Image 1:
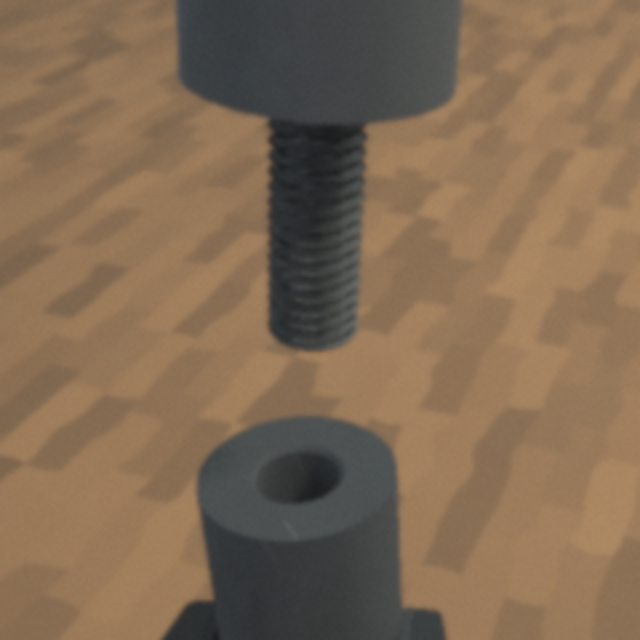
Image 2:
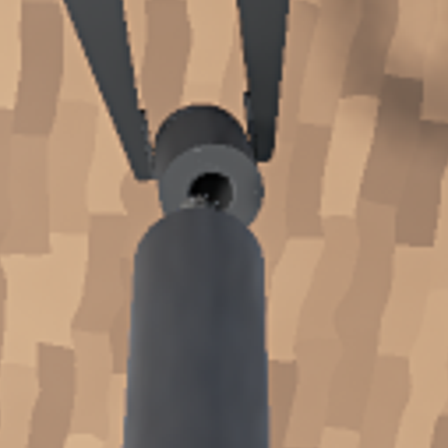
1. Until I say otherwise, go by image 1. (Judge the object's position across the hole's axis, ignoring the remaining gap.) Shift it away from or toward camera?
Away
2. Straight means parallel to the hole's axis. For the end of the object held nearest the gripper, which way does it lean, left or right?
right
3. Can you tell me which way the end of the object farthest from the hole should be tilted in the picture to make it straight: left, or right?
Left
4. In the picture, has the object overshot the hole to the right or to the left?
It has overshot to the right.
